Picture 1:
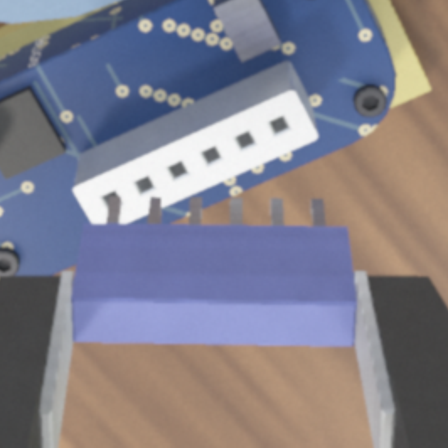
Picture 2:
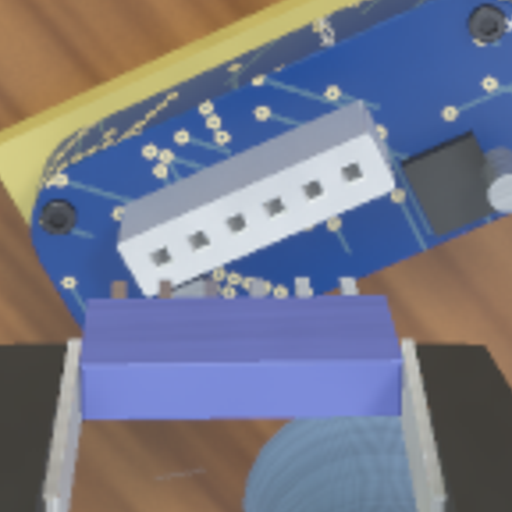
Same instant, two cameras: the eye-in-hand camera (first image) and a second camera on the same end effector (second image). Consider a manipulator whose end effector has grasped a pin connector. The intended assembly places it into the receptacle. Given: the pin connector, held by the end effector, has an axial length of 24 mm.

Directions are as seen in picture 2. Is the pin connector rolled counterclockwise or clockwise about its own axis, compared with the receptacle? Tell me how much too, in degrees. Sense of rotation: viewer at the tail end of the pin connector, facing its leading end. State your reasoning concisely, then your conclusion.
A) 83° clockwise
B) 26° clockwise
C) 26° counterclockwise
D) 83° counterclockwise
Across its leading end, its midline runs from (113, 286) to (353, 283)
Matched to the receptacle, that would run from (126, 335) to (342, 234)
So it's rolled about 26° clockwise
=> B
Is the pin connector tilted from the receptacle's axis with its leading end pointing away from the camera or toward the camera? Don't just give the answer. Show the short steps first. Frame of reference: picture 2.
If it were straight, the pin connector would be seen about 30° from end-on
It's seen about 25° from end-on
Its tail end leans 30 - 25 = 5° toward the camera, so its leading end points away from the camera
=> away
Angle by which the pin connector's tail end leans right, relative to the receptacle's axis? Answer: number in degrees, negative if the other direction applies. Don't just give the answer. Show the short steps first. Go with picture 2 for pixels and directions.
Leading end at (233, 285)
20 mm back along its center line: (240, 372)
If it were straight, that would be at (235, 386)
The difference has a component of 5.7 px right
At about 10.0 px/mm, that's 5.7 / 10.0 = 0.6 mm
Its tail end leans asin(0.6 / 20) = 2° that way, so its leading end points left
=> 2
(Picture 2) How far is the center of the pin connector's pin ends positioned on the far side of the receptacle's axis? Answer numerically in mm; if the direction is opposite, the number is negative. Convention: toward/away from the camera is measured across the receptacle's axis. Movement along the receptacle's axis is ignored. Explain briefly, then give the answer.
Picture 2: leading end at (233, 285), receptacle at (255, 216)
Picture 1: leading end at (216, 202), receptacle at (194, 163)
Let g be the gap along the axis, d the offset away from picture 2's camera, and s the offset to the right in picture 2
s ≈ -2.8 mm
In picture 2 it looks 7.5 mm out along the axis: 0.46 g + 0.89 d + 0.01 s = 7.5
In picture 1 it looks 4.9 mm out along the axis: 0.46 g - 0.89 d + 0.03 s = 4.9
Solving: g = 13.6 mm, d = 1.4 mm
=> 1.4
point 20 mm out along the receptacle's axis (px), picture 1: (194, 239)
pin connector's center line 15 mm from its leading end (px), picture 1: (214, 274)
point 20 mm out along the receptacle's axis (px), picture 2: (259, 302)
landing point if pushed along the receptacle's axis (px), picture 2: (232, 228)
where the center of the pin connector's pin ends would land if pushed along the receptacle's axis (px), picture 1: (214, 153)
